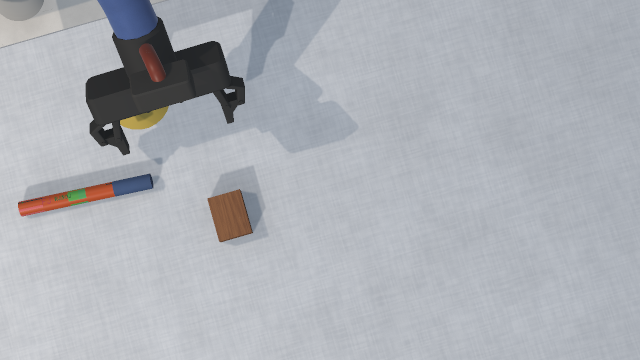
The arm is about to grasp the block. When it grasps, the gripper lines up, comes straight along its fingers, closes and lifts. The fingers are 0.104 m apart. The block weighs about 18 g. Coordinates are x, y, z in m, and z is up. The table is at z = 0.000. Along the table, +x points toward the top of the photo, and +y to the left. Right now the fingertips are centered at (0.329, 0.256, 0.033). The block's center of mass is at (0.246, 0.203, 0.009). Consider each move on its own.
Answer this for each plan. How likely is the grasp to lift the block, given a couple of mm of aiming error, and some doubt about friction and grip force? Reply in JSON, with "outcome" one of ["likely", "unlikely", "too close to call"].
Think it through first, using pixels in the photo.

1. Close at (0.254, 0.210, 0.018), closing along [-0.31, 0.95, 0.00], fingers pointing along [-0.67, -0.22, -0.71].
Open fingertips: (175, 223) and (270, 192)
Their height above the table: 0.018 m
Way in: clear.
The fingers overlap it by 0.009 m from their tips.
Width at the pads: 0.034 m
Once gripped, the pads press on it head-on.
Weight: about 18 g
Center of mass: (230, 215)
The pads can hold that.
Answer: {"outcome": "likely"}

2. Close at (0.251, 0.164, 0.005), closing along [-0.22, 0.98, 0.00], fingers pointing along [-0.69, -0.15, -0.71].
Open fingertips: (219, 222) and (316, 201)
Their height above the table: 0.005 m
Way in: a finger hits the block at (207, 201).
Answer: {"outcome": "unlikely"}

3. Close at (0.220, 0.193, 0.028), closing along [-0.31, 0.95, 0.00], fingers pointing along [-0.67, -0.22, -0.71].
Open fingertips: (190, 256) and (286, 224)
Their height above the table: 0.028 m
Way in: clear.
Between the pads: nothing. They close 0.005 m to the side of it.
Answer: {"outcome": "unlikely"}
